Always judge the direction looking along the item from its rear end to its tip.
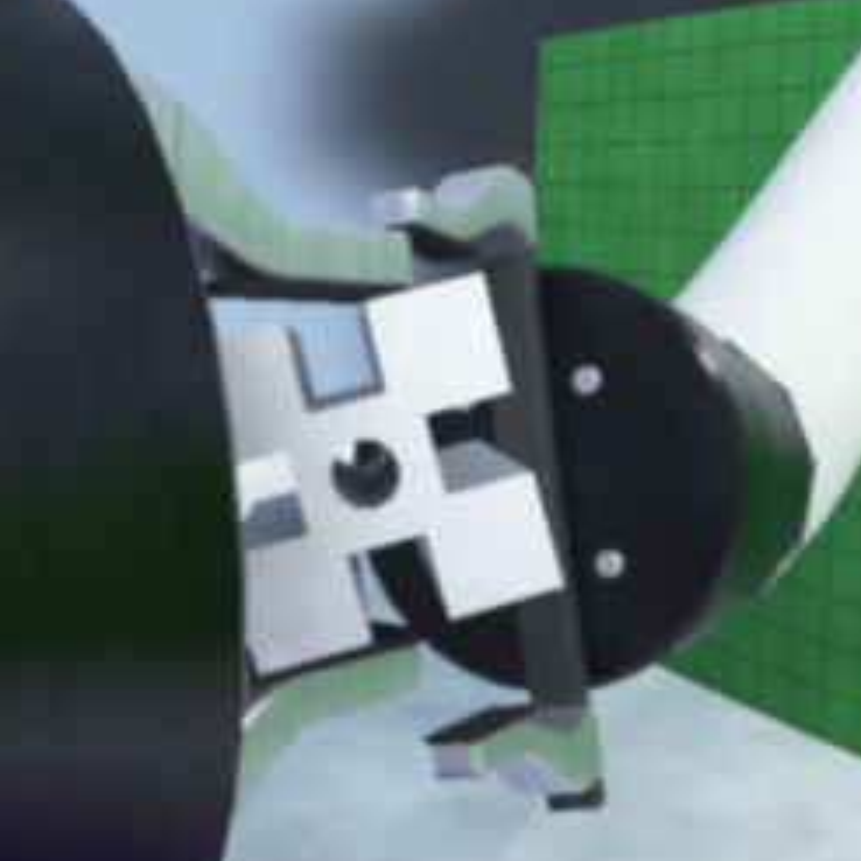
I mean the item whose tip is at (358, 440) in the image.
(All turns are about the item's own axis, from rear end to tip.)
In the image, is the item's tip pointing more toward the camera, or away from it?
Away
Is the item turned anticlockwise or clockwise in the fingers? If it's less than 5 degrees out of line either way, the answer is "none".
Anticlockwise
